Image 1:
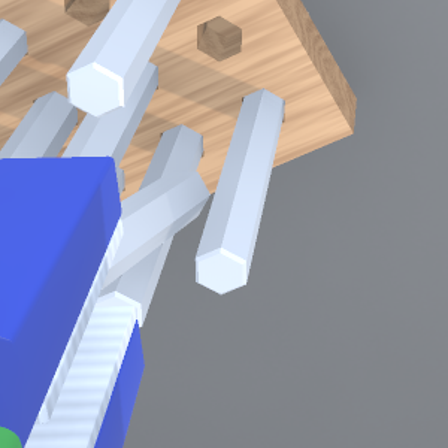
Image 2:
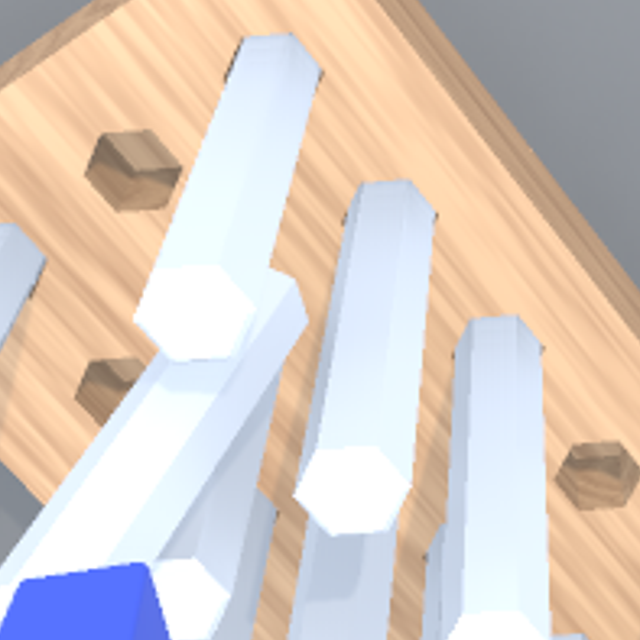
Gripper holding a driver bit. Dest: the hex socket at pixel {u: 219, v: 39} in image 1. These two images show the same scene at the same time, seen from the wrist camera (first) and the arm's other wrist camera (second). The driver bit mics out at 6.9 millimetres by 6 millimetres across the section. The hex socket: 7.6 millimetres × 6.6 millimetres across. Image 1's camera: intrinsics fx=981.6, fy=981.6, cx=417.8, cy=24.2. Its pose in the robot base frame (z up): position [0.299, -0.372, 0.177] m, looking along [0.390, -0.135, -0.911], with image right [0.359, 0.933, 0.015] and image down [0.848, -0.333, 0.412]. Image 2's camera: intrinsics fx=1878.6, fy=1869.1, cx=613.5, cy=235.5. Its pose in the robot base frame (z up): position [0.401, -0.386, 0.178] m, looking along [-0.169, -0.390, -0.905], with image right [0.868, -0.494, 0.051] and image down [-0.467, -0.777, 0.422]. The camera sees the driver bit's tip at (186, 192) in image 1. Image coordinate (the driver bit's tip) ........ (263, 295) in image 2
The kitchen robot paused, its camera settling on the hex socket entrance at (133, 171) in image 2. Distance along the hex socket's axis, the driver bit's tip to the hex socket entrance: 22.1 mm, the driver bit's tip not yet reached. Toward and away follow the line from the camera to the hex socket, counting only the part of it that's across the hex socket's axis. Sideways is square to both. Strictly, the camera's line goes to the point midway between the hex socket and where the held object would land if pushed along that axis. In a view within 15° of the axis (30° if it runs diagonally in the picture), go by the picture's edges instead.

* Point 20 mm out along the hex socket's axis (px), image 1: (193, 104)
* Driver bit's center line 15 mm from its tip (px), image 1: (140, 223)
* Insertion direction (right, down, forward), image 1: [-0.02, -0.41, 0.91]
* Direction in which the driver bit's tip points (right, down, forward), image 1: [0.13, -0.08, 0.99]
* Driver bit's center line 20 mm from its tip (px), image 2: (121, 502)
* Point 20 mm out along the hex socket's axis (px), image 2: (79, 288)
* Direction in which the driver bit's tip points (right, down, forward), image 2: [0.27, -0.57, 0.77]
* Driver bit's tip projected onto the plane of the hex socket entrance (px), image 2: (297, 165)
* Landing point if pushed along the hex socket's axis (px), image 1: (215, 111)
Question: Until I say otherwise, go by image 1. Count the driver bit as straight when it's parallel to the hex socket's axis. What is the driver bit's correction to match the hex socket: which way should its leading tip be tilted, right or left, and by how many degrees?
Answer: Left, 15 degrees
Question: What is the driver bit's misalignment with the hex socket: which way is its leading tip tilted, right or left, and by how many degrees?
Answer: Right, 15 degrees
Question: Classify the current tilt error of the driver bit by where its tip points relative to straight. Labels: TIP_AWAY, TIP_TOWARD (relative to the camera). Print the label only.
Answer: TIP_AWAY
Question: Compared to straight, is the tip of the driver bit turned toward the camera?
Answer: No
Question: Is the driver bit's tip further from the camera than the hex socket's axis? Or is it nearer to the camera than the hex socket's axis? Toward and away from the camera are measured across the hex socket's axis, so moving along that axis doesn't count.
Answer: Further
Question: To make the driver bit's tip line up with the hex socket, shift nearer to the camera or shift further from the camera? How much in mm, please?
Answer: Nearer, 12.0 mm
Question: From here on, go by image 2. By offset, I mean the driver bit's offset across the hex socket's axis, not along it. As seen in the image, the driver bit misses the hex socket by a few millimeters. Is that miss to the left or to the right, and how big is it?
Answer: To the right, 11.4 mm
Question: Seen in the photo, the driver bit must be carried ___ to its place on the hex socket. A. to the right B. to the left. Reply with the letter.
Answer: B
